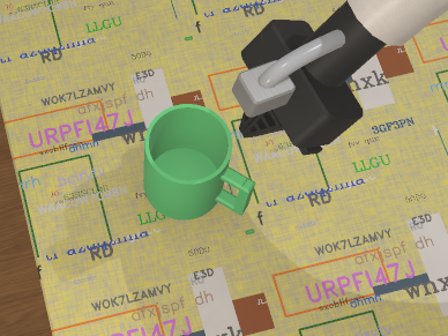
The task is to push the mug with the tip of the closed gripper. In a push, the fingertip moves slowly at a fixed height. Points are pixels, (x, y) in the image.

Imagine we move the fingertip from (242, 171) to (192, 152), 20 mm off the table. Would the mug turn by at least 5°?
Yes
